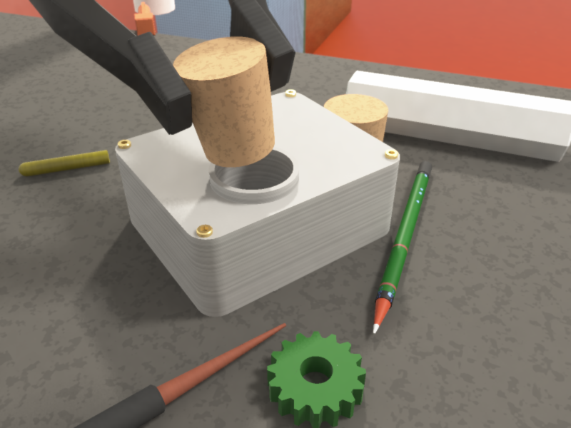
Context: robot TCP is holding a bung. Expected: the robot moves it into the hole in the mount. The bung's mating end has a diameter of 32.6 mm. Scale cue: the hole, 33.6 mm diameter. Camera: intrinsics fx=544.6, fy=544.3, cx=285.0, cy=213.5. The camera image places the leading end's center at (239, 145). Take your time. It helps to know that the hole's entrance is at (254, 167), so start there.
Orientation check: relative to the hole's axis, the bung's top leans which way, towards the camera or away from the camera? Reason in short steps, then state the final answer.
Leading end at (239, 145)
30 mm back along its center line: (224, 80)
If it were straight, that would be at (235, 77)
The difference has a component of 1.8 px towards the camera
At about 1.07 px/mm, that's 1.8 / 1.07 = 1.7 mm
Its top leans asin(1.7 / 30) = 3° that way, so its leading end points away from the camera
Final answer: towards
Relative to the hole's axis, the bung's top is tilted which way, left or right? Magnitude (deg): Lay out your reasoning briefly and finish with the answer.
Leading end at (239, 145)
30 mm back along its center line: (224, 80)
If it were straight, that would be at (235, 77)
The difference has a component of 11.3 px left
At about 2.65 px/mm, that's 11.3 / 2.65 = 4.3 mm
Its top leans asin(4.3 / 30) = 8° that way, so its leading end points right
Final answer: left, 8°
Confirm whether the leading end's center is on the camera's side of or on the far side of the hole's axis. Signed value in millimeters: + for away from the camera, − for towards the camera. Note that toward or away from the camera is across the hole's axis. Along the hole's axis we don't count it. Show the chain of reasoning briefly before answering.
Leading end at (239, 145), hole at (254, 167)
Gap along the axis ≈ 10.4 mm
Pushed straight in, it lands at (241, 167)
Its miss has a component of 0.8 px away from the camera
Scale that way ≈ 1.26 px/mm
Offset = 0.8 / 1.26 = 0.6 mm
Final answer: 0.6
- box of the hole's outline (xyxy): [214, 147, 293, 189]
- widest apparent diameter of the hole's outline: 79 px
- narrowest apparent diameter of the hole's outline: 42 px
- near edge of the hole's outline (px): (255, 189)
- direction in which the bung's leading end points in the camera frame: [0.14, 0.74, 0.65]
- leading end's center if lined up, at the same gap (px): (253, 146)
